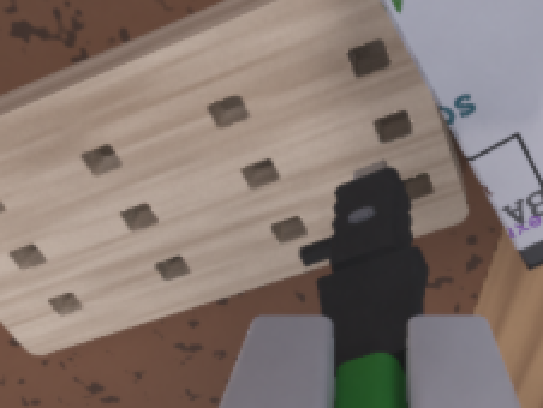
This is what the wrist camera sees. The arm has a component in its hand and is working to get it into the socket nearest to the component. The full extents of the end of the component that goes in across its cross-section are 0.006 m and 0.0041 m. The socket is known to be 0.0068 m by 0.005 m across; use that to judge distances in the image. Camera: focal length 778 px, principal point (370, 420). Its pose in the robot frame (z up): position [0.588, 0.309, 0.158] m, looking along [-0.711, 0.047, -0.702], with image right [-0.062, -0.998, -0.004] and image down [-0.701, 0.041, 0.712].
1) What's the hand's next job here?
Move the component 3.9 mm to the right. Then guide it straight in.
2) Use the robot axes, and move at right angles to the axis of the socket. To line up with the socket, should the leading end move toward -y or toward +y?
-y
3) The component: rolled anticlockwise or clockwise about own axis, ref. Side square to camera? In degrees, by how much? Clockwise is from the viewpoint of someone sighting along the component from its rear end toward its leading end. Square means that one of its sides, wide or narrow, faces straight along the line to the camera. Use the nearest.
Anticlockwise, 23°
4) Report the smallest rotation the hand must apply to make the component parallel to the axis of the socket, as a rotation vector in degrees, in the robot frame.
[0, 0, 0]
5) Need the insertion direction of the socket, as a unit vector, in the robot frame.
[0.00, 0.00, -1.00]
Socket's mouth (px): (393, 127)
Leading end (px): (373, 174)
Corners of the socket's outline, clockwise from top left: (372, 121), (406, 109), (414, 132), (381, 144)
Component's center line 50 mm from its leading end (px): (371, 365)
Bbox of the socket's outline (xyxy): [372, 109, 414, 144]
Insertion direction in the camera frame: [0.00, -0.71, 0.70]
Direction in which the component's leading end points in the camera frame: [0.01, -0.71, 0.70]
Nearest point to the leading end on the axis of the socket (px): (395, 175)
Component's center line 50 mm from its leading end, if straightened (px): (373, 365)
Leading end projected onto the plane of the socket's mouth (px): (373, 126)
